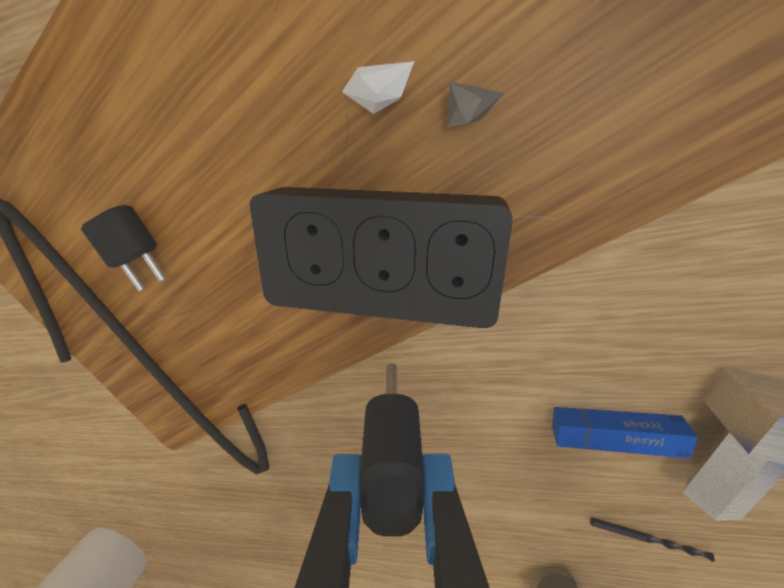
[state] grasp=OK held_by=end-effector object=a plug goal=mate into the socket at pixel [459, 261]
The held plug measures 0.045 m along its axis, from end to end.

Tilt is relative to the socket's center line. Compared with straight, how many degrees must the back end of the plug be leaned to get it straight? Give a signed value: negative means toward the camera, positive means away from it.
-3°
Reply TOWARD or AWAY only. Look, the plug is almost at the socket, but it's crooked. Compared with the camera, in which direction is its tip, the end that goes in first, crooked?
TOWARD
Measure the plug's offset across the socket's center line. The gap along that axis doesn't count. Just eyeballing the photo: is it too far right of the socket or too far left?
It's too far left.
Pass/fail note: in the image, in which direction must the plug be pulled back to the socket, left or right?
Right
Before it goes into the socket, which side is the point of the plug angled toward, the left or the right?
It's angled toward the left.
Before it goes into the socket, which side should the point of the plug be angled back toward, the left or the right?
It should be angled back toward the right.
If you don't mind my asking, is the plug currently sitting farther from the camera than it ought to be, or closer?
farther
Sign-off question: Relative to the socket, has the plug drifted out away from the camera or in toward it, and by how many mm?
Out away from the camera, 39 mm
